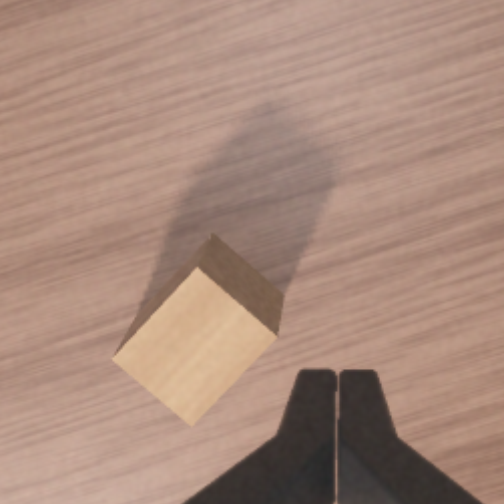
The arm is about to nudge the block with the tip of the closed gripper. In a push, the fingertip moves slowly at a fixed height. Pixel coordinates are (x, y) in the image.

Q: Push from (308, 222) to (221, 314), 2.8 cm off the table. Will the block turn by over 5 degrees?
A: No.
